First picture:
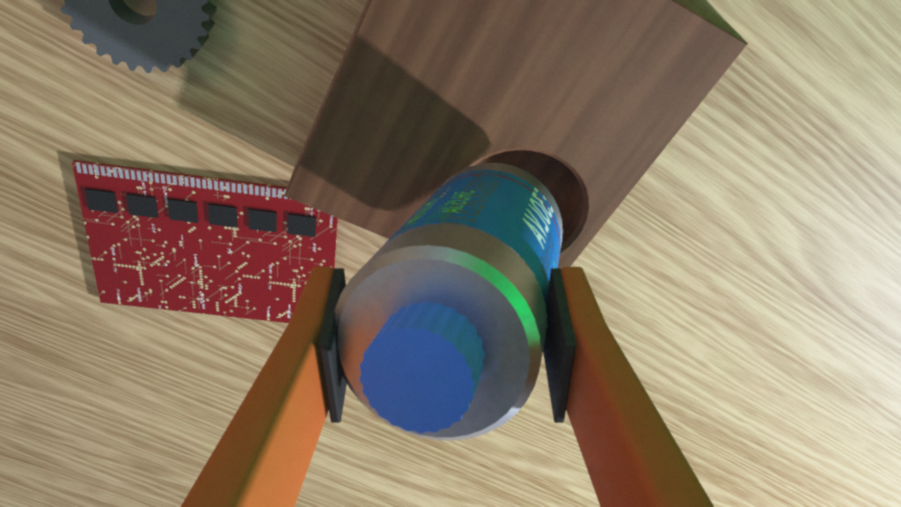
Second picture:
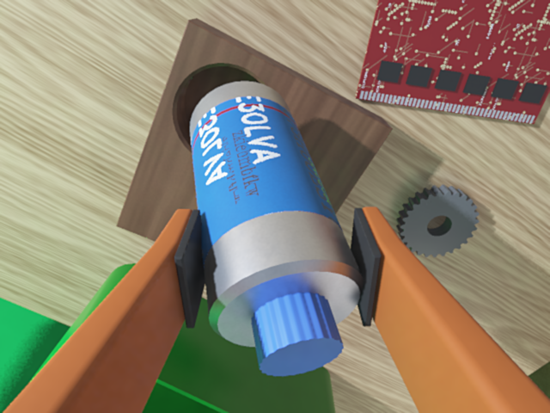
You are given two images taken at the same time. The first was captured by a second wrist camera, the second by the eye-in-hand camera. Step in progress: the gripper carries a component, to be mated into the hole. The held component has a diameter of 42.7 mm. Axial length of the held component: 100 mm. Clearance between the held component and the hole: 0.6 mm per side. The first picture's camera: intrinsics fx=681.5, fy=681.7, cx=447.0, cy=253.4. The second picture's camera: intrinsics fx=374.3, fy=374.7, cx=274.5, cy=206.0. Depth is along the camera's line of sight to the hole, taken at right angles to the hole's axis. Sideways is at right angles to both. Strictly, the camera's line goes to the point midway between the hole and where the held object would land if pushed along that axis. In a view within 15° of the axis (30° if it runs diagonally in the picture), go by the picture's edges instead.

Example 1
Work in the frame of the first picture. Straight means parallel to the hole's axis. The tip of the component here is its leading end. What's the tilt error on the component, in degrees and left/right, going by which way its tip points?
9.0° right
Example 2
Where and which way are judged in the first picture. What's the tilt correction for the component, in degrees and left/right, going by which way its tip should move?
9.0° left
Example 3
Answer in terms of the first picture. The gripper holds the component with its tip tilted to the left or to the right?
The tip is tilted to the right.
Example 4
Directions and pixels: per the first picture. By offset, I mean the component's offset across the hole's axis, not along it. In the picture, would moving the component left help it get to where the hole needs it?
No
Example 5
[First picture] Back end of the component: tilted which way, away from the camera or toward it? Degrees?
Toward the camera, 20.0°
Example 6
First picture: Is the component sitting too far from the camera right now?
No
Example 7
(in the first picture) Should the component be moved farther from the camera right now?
Yes
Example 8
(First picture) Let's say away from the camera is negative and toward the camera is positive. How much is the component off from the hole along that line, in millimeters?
+1.6 mm
